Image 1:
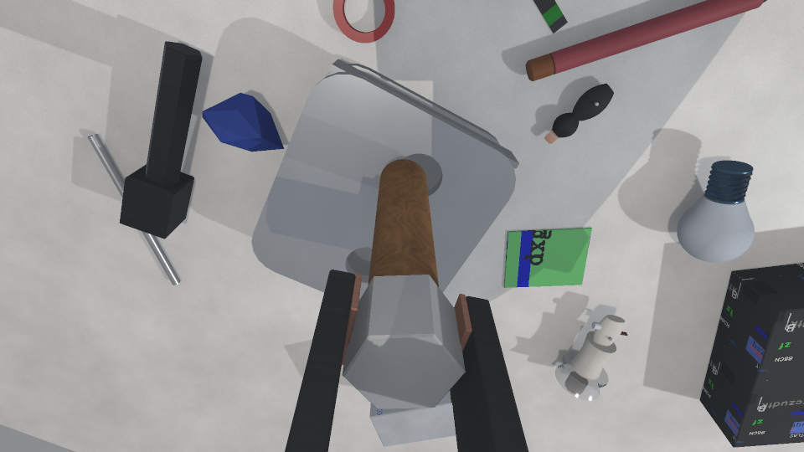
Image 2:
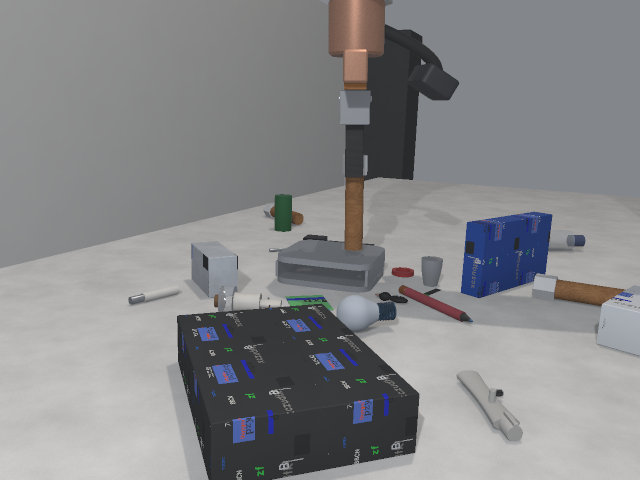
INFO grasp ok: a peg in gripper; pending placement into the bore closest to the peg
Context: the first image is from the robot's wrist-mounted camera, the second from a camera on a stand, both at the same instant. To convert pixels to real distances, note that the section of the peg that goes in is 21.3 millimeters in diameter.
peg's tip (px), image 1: (403, 181)
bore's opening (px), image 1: (418, 176)
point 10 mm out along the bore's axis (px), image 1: (418, 184)
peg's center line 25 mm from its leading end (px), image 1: (403, 206)
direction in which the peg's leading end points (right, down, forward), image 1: [0.01, -0.51, 0.86]
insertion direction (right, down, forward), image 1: [0.03, -0.48, 0.88]
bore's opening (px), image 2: (354, 254)
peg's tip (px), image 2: (353, 248)
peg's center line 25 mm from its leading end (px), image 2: (353, 227)
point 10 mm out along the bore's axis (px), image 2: (354, 246)
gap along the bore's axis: 6.0 mm
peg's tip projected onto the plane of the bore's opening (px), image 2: (353, 253)
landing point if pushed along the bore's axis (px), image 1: (403, 176)
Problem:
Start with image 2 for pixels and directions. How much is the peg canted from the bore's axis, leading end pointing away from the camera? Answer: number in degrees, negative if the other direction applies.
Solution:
1.3
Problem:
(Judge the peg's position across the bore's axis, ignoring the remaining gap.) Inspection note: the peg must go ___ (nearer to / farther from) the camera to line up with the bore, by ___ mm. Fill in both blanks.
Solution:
Nearer to, 6.9 mm
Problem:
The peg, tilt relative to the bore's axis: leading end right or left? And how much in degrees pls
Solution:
1.7 degrees right
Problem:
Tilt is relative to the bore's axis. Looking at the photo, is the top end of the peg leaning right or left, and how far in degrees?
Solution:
Left, 1.7°
